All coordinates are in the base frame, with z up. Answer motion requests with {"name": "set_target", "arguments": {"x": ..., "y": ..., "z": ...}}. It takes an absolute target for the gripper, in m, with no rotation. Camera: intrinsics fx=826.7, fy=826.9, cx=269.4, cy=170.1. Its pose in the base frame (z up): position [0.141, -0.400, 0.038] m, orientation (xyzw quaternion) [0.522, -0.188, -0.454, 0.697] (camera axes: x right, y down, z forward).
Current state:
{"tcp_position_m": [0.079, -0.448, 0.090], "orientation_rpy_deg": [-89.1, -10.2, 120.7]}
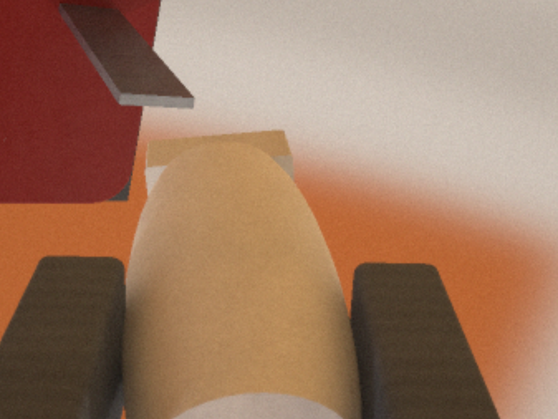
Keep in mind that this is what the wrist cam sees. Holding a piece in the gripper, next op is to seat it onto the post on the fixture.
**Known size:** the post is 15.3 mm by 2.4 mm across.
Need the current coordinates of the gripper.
[0.079, -0.448, 0.090]

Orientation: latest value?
[-89.1, -10.2, 120.7]
